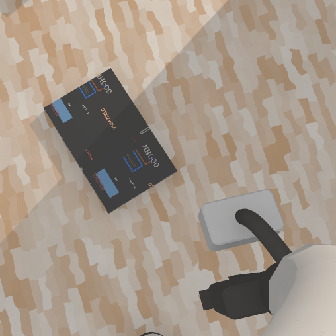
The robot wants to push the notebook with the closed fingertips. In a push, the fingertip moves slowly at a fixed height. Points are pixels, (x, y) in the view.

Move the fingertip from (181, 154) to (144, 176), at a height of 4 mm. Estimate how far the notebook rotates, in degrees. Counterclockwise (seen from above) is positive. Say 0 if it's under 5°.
-20

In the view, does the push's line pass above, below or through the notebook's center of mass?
Below it

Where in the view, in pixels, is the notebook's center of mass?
(109, 140)

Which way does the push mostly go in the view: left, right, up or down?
left
